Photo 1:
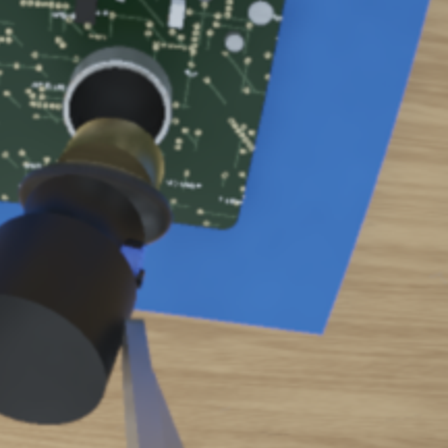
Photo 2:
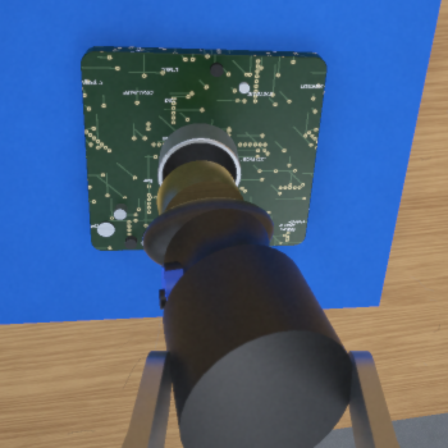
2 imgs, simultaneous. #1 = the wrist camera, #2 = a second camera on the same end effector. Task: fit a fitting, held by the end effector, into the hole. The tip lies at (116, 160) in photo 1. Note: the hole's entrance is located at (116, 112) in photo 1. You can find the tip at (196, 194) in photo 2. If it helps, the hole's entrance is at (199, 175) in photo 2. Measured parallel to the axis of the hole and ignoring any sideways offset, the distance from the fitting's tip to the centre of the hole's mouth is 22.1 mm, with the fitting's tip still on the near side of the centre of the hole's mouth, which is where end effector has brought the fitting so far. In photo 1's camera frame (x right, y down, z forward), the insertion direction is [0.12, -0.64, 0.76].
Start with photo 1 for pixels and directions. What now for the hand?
Tilt the fitting's rear end 9.1 deg right and 3.7 deg to the near side, pivoting on its tip. Move the fitting 2.2 mm left and 5.4 mm to the near side. Then guide it straight in.

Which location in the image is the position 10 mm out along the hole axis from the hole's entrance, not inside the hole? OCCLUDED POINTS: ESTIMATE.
(114, 125)

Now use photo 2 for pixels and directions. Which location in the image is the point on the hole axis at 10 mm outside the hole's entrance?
(200, 189)

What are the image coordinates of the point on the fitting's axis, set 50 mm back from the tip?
(229, 287)

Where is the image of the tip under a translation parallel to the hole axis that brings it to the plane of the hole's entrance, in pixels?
(195, 164)

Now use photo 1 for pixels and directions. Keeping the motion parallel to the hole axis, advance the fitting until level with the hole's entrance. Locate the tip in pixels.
(121, 128)
